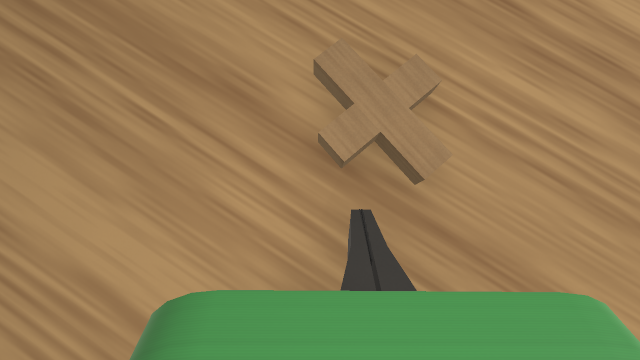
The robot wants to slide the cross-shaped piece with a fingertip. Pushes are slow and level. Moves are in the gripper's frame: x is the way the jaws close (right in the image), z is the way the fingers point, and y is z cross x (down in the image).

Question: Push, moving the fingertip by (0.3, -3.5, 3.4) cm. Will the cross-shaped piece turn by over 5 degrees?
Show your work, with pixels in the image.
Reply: The push goes from (358, 223) to (365, 114).
In the image, it goes mostly up.
The center of mass is at (378, 111).
The push's line passes left of the center of mass.
Pushing up, left of the center of mass, turns it clockwise.
Answer: Yes

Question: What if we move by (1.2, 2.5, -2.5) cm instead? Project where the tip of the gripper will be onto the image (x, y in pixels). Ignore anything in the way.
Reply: (390, 314)

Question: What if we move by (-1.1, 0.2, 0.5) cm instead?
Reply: (330, 218)

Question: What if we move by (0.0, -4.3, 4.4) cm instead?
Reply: (356, 89)
